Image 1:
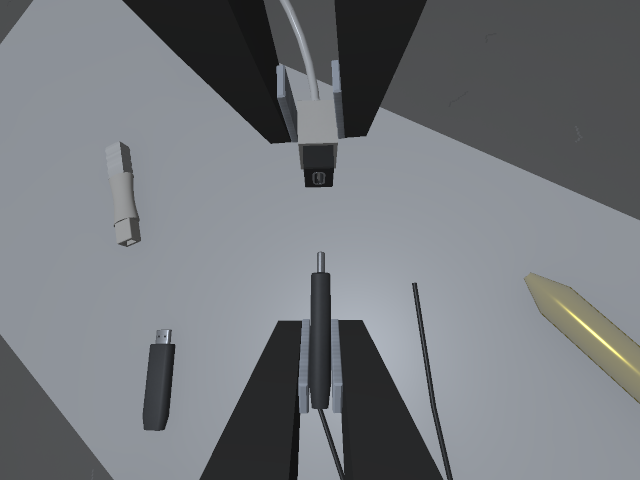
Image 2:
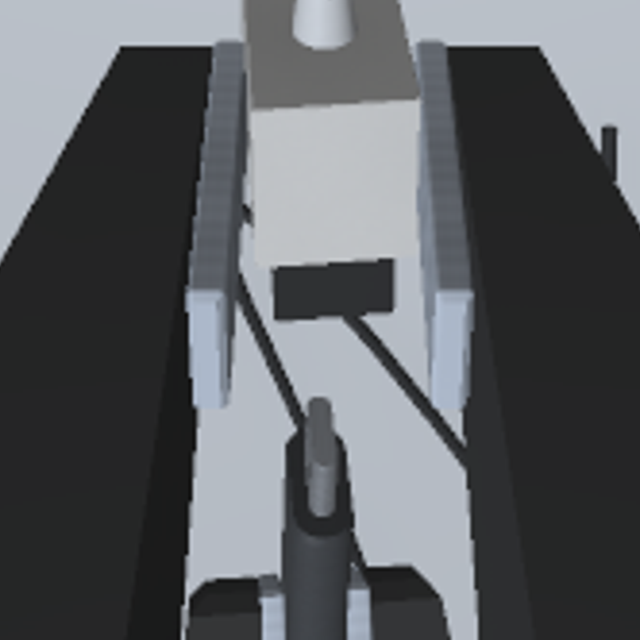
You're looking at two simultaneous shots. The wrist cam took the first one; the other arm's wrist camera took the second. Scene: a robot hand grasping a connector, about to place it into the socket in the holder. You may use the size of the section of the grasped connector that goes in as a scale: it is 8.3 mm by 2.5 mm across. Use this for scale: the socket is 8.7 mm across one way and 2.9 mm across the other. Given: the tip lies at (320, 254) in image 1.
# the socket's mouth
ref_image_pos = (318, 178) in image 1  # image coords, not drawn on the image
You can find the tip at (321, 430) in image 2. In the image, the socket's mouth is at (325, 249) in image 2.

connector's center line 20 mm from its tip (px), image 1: (320, 316)
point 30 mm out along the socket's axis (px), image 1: (321, 265)
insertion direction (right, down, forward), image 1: [-0.03, -0.96, 0.27]
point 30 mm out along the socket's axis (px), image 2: (326, 479)
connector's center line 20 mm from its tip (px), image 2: (314, 565)
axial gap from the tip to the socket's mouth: 26.0 mm
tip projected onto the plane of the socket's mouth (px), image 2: (321, 230)
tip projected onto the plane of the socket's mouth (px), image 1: (318, 181)
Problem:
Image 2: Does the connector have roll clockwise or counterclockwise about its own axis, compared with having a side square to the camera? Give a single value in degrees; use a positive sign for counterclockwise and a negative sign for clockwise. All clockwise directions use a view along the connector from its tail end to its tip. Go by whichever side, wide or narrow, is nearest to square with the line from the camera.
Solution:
-8
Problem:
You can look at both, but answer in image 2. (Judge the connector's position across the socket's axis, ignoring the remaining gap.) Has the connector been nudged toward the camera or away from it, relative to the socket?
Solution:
Away from it
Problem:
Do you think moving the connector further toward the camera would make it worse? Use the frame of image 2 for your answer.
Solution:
No
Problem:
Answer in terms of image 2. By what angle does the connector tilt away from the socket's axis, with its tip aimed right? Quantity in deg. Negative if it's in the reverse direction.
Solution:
+2
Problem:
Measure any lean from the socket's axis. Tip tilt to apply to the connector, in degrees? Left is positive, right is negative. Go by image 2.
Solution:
+2°
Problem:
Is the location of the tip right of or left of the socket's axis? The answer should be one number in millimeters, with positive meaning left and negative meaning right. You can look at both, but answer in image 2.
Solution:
+0.4
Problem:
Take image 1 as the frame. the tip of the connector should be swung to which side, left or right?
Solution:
left
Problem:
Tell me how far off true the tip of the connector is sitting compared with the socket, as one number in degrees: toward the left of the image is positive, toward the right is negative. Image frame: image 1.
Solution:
-2°
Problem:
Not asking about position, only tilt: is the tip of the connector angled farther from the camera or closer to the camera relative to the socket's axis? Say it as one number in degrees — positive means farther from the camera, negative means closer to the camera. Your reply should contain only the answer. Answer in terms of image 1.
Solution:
0
